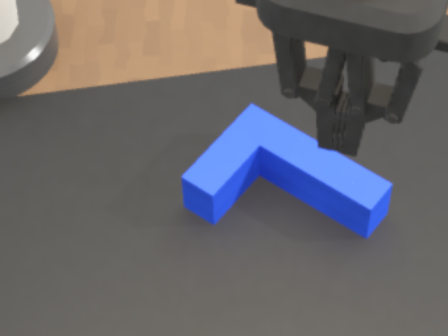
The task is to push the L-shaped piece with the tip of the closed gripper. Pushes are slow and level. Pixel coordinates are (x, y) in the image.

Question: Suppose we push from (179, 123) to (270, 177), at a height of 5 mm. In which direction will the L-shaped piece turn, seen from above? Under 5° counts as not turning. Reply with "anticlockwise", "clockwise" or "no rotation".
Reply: no rotation

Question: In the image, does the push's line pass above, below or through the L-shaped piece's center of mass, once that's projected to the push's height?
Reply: Through it

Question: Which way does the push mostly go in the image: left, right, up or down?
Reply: right
